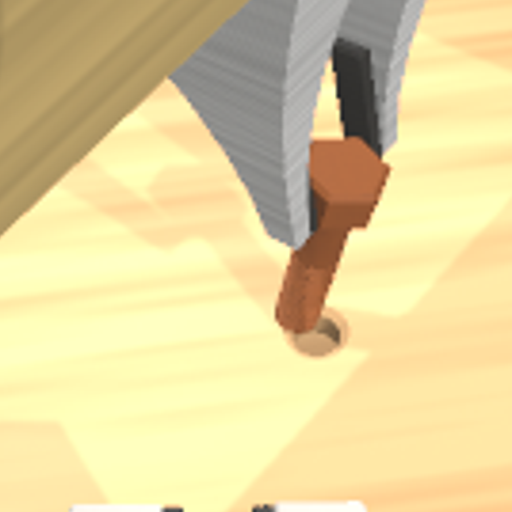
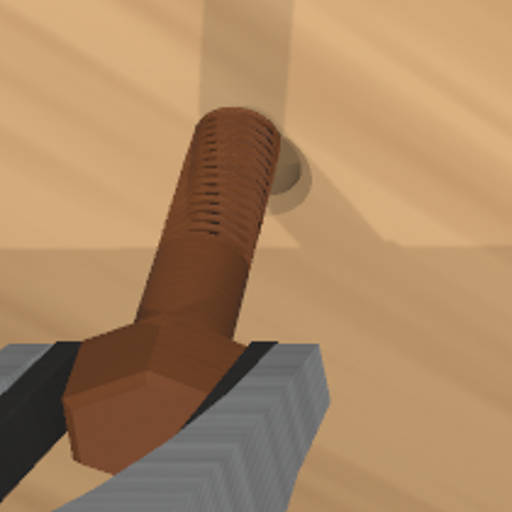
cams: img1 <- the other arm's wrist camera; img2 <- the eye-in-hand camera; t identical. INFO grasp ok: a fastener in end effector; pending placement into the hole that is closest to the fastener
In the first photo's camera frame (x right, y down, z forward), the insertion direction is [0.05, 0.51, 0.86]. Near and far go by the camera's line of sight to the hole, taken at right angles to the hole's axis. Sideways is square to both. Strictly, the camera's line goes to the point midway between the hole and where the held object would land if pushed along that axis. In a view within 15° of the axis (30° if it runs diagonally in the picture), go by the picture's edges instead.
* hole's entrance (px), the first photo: (316, 331)
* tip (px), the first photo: (296, 315)
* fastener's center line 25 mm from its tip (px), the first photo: (336, 191)
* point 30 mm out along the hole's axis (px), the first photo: (326, 186)
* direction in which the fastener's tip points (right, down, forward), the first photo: [-0.11, 0.53, 0.84]
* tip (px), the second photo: (239, 136)
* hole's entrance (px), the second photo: (253, 169)
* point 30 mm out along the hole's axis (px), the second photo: (85, 451)
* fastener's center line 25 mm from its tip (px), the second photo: (168, 386)
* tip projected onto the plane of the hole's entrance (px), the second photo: (241, 132)
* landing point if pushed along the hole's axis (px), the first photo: (296, 318)
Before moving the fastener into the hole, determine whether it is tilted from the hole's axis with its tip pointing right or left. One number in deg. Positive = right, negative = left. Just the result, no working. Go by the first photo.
-9
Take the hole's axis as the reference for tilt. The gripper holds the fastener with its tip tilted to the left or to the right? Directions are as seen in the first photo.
The tip is tilted to the left.
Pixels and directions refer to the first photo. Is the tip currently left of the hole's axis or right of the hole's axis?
left
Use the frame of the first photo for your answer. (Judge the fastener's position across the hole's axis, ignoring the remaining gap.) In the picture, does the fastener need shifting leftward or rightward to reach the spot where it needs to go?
It needs shifting rightward.
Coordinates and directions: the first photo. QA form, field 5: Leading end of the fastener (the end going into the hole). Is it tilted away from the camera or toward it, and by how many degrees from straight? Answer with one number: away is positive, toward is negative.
-3°
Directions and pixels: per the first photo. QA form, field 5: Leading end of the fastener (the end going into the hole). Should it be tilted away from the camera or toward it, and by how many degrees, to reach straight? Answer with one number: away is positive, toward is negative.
3°
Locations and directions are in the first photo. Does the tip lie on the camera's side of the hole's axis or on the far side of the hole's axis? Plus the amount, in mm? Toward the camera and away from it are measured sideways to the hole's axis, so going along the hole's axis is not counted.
far side, 2 mm
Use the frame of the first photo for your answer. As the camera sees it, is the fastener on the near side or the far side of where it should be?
the far side
